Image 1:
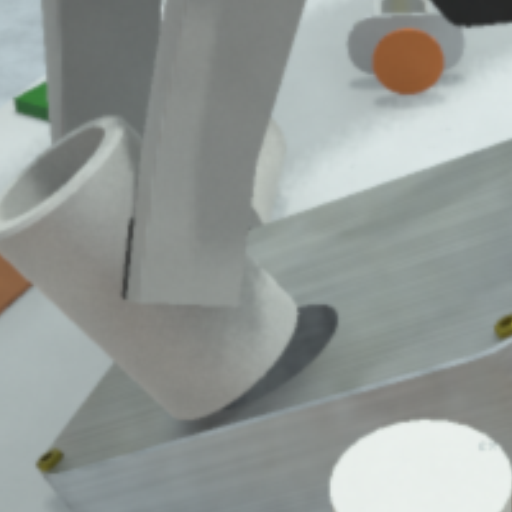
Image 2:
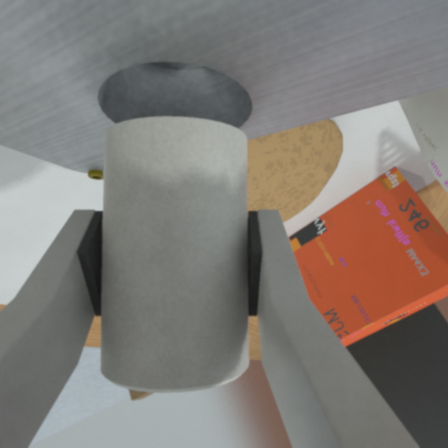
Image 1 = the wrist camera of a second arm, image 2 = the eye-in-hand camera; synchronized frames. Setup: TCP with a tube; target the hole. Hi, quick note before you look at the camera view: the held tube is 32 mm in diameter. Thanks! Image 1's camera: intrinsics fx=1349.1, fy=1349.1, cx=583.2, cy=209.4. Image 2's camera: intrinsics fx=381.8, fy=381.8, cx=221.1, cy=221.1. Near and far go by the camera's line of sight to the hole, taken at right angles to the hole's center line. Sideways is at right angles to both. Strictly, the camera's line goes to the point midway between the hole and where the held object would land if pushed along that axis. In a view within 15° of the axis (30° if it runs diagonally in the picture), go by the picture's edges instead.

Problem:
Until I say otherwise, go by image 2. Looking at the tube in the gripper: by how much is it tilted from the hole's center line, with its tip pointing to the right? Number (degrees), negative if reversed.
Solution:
-1
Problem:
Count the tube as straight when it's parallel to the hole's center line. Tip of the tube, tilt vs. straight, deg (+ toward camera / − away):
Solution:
9°
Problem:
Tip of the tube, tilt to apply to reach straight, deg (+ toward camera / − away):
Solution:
-9°
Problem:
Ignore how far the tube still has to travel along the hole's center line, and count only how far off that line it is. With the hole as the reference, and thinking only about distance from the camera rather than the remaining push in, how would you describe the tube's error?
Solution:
Further from the camera than the target
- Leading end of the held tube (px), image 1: (232, 356)
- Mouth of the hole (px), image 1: (266, 355)
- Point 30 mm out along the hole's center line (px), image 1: (185, 236)
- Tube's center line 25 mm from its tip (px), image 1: (147, 270)
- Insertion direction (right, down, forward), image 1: [0.42, 0.81, 0.41]
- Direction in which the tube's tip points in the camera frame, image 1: [0.51, 0.70, 0.49]
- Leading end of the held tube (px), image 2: (177, 140)
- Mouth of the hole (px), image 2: (176, 109)
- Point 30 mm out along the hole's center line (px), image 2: (172, 245)
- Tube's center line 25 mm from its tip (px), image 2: (176, 249)
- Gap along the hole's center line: 4.6 mm
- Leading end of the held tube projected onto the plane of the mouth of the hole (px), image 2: (177, 121)
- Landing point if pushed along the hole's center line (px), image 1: (244, 373)
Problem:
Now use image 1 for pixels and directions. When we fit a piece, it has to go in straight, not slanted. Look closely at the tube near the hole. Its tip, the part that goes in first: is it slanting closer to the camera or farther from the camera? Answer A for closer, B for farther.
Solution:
B
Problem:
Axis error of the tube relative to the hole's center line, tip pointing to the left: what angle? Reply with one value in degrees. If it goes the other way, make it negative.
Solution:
-9
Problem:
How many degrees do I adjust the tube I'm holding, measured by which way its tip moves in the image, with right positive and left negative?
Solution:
-9°
